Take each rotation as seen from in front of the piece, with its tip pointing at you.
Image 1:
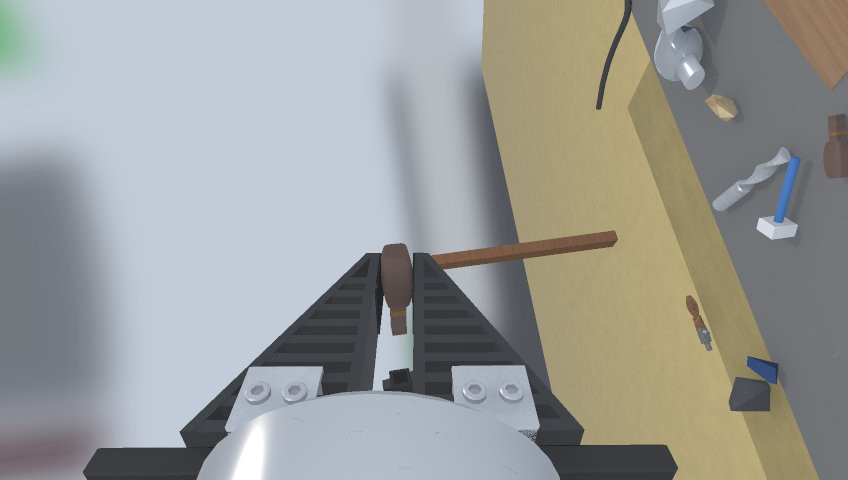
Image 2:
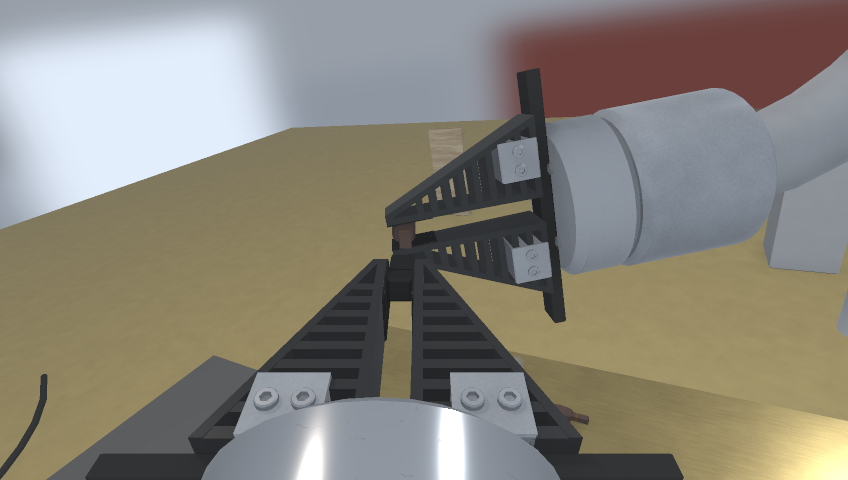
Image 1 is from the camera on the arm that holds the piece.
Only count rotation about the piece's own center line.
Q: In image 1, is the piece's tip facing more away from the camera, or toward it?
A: away
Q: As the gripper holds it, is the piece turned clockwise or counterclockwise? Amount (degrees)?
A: clockwise, 10.6 degrees
